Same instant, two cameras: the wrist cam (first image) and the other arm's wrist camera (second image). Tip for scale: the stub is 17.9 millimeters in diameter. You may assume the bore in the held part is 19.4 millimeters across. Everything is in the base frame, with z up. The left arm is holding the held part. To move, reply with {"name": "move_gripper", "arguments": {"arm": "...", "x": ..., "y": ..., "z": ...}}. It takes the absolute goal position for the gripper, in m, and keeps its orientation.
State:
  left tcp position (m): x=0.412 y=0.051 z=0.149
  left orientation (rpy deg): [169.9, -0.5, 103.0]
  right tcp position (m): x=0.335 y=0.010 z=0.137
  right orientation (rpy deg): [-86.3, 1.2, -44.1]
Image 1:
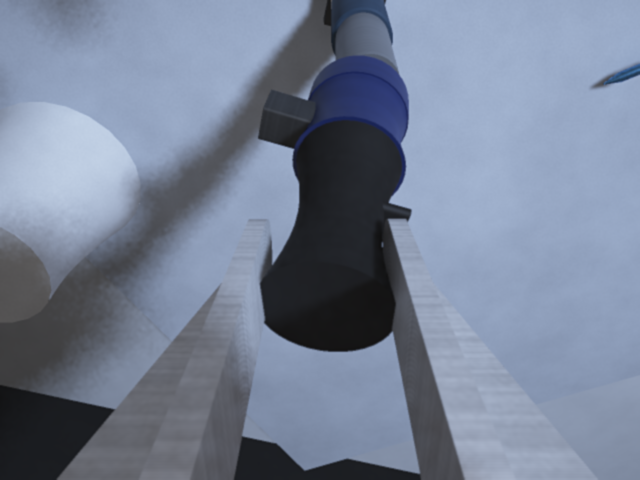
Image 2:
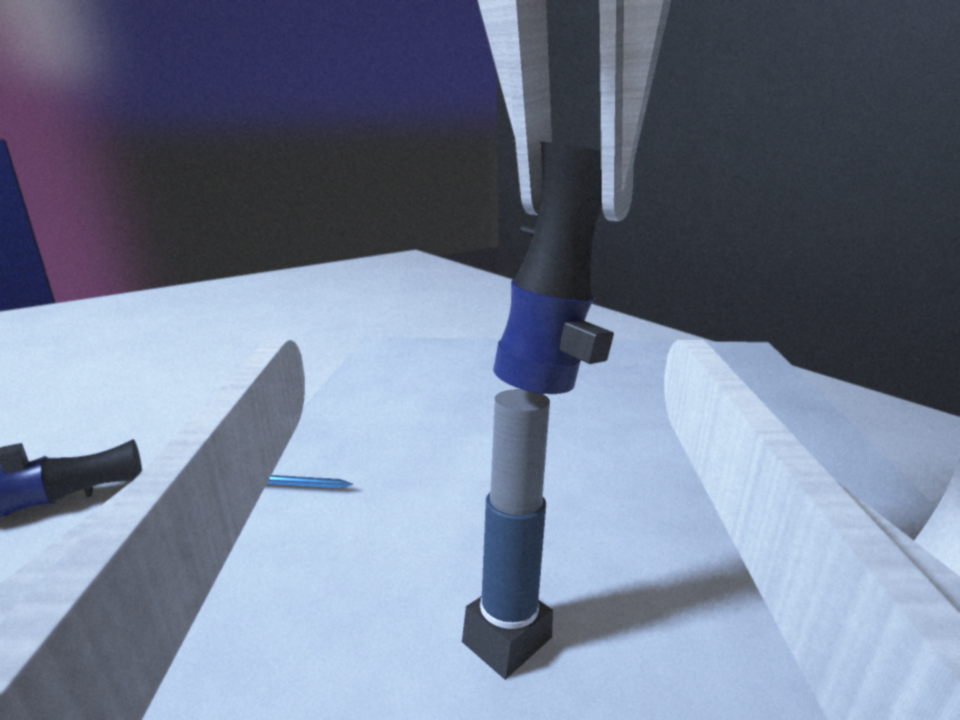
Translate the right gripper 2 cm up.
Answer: {"name": "move_gripper", "arguments": {"arm": "right", "x": 0.335, "y": 0.010, "z": 0.157}}
